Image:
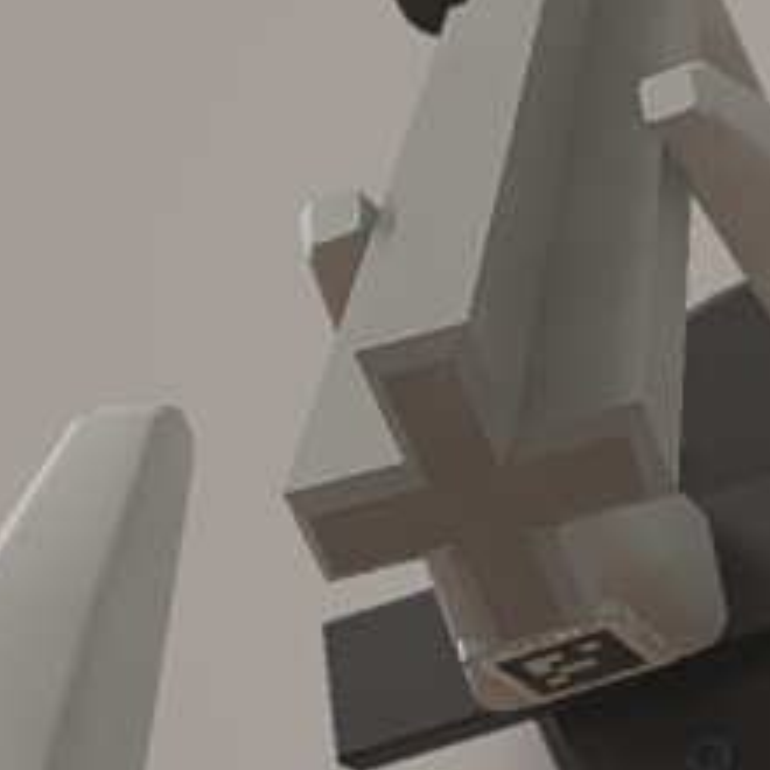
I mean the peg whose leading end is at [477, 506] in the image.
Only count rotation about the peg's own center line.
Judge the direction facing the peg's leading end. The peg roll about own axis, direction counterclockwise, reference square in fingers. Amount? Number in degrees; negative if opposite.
-5
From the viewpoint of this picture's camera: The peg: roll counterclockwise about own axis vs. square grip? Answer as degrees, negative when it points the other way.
-5
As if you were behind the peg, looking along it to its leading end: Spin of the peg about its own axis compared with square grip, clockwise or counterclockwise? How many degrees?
counterclockwise, 5°
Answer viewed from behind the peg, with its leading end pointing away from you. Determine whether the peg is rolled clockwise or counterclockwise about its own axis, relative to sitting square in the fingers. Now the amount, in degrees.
counterclockwise, 5°
